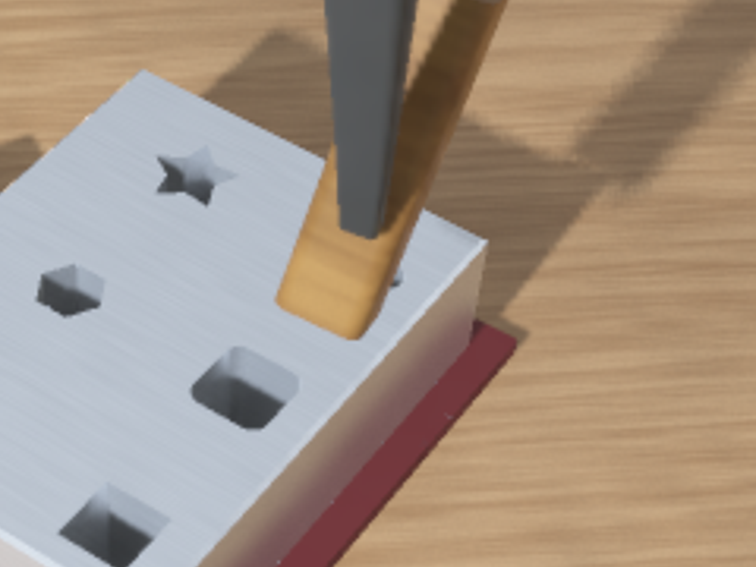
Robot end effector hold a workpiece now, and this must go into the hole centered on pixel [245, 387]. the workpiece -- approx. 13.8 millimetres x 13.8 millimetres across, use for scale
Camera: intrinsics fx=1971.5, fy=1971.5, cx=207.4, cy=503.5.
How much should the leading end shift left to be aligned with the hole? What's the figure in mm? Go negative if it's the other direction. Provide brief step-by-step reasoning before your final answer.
Leading end at (327, 305), hole at (245, 387)
Gap along the axis ≈ 27.7 mm
Pushed straight in, it lands at (315, 427)
Its miss has a component of 72.6 px right
Scale that way ≈ 6.38 px/mm
Offset = 72.6 / 6.38 = 11.4 mm
Final answer: 11.4
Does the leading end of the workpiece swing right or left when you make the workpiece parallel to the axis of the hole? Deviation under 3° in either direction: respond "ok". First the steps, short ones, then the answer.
Leading end at (327, 305)
30 mm back along its center line: (399, 122)
If it were straight, that would be at (343, 150)
The difference has a component of 55.7 px right
At about 7.46 px/mm, that's 55.7 / 7.46 = 7.5 mm
Its top leans asin(7.5 / 30) = 14° that way, so its leading end points left
Final answer: Right
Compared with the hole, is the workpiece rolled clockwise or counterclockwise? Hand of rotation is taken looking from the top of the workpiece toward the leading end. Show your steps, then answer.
Across its leading end, its midline runs from (285, 285) to (370, 326)
Matched to the hole, that would run from (289, 282) to (367, 329)
So it's rolled about 11° counterclockwise
Final answer: Counterclockwise
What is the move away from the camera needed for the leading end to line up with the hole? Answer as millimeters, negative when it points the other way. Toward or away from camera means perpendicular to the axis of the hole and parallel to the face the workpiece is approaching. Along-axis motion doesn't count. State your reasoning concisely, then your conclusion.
Leading end at (327, 305), hole at (245, 387)
Gap along the axis ≈ 27.7 mm
Pushed straight in, it lands at (315, 427)
Its miss has a component of 34.7 px toward the camera
Scale that way ≈ 4.87 px/mm
Offset = 34.7 / 4.87 = 7.1 mm
Final answer: 7.1
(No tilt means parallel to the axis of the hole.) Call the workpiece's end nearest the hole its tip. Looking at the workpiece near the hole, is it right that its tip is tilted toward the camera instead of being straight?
Yes
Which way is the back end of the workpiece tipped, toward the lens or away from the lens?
Away from the lens
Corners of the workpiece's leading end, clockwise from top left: (300, 268), (384, 307), (356, 344), (269, 303)
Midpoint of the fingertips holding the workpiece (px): (406, 119)
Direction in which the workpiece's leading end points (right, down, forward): [-0.29, 0.77, 0.56]
